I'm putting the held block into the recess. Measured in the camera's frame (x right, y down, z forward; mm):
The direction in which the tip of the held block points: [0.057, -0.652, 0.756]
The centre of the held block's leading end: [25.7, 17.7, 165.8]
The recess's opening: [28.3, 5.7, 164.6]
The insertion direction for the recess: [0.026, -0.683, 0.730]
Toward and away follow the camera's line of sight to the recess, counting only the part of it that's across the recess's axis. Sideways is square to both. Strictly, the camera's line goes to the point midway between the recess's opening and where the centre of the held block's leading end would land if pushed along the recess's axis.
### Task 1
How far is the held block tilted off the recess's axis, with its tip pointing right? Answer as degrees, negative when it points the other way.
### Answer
1
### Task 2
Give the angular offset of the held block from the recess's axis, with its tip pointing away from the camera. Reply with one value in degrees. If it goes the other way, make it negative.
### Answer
3
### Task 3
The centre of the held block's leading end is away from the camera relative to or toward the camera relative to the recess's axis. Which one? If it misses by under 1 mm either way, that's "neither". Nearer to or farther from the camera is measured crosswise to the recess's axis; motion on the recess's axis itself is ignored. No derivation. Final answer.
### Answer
Away
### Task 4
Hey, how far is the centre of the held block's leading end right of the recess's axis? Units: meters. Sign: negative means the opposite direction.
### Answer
-0.0042
